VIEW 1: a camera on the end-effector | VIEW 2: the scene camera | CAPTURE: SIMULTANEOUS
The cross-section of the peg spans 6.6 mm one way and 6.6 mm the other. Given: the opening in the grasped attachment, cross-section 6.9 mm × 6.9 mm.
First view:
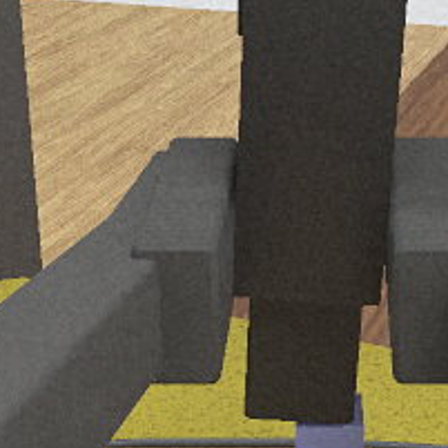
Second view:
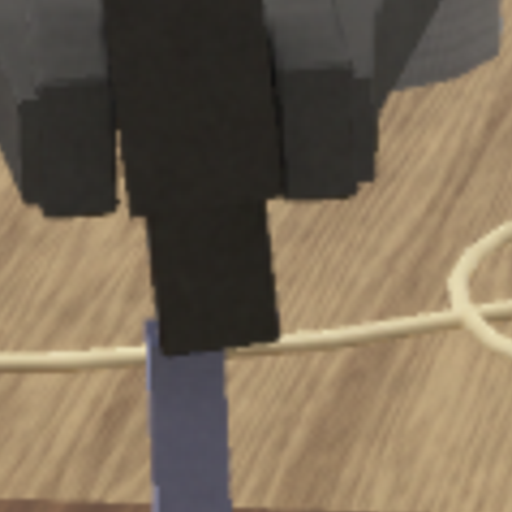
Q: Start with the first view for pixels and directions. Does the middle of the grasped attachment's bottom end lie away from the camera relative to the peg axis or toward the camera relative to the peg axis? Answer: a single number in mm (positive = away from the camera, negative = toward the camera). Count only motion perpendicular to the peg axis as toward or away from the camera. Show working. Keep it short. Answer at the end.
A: The first view: lower end at [300, 397], peg at [329, 409]
The second view: lower end at [218, 329], peg at [184, 330]
Let g be the gap along the axis, d the offset away from the first view's camera, and s the offset to the right in the first view
s ≈ -2.9 mm
In the first view it looks 1.3 mm out along the axis: 0.88 g + 0.48 d + 0.01 s = 1.3
In the second view it looks -0.1 mm out along the axis: 0.94 g - 0.35 d - 0.02 s = -0.1
Solving: g = 0.5 mm, d = 1.8 mm
Answer: 1.8

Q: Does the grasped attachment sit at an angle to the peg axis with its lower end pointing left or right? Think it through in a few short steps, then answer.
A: Lower end at [300, 397]
30 mm back along its center line: [318, 107]
If it were straight, that would be at [296, 106]
The difference has a component of 22.1 px right
At about 10.91 px/mm, that's 22.1 / 10.91 = 2.0 mm
Its upper end leans asin(2.0 / 30) = 4° that way, so its lower end points left
Answer: left

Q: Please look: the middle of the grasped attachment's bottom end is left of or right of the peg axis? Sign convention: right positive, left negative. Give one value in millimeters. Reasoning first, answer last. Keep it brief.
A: Lower end at [300, 397], peg at [329, 409]
Gap along the axis ≈ 0.5 mm
Pushed straight on, it lands at [300, 401]
Its miss has a component of 29.2 px left
Scale that way ≈ 10.12 px/mm
Offset = 29.2 / 10.12 = 2.9 mm
Answer: -2.9
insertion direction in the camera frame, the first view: [0.00, 0.93, 0.37]
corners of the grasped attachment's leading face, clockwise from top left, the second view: [155, 316], [273, 300], [282, 343], [161, 359]
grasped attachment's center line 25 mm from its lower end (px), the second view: [187, 58]
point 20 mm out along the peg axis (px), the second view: [174, 112]
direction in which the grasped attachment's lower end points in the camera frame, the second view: [0.09, 0.97, 0.22]
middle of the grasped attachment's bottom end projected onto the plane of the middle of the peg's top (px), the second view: [218, 334]
